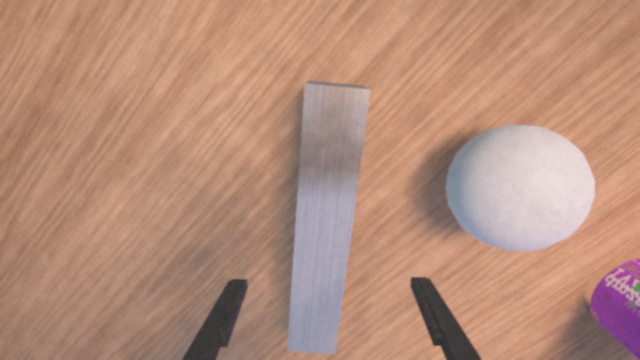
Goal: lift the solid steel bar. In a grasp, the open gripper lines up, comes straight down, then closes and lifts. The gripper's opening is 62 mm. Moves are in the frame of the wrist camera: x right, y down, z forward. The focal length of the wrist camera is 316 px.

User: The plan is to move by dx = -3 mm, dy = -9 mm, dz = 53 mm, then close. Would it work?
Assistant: Yes

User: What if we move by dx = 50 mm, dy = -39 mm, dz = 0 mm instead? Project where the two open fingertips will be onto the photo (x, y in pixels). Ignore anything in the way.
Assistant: (377, 180) and (541, 178)
